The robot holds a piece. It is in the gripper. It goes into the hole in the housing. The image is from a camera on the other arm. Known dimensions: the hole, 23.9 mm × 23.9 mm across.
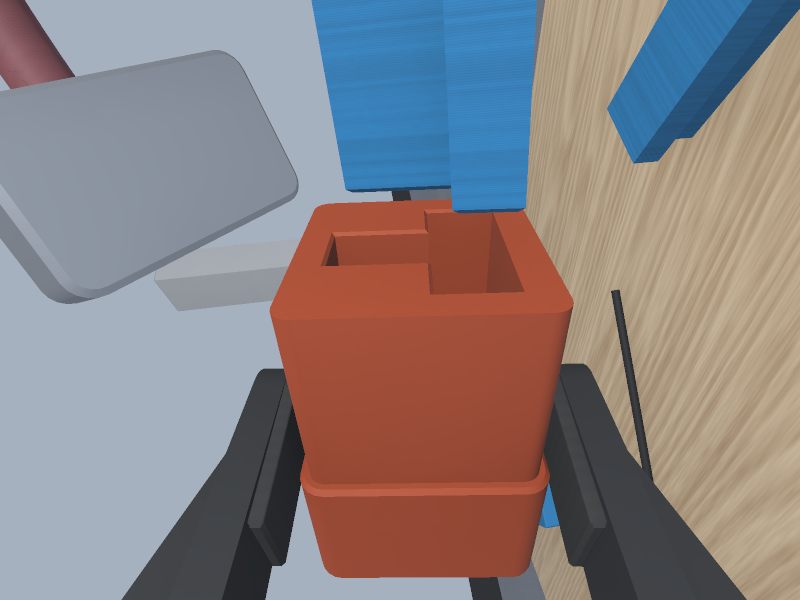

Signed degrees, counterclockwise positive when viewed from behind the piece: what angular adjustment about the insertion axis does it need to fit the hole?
+9
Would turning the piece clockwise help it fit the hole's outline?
No.
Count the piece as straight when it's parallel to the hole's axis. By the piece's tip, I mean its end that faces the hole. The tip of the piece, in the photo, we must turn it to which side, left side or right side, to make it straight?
left
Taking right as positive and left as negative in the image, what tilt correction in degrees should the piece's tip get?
-4°
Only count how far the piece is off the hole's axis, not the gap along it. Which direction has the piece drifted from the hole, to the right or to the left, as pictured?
It has drifted to the right.
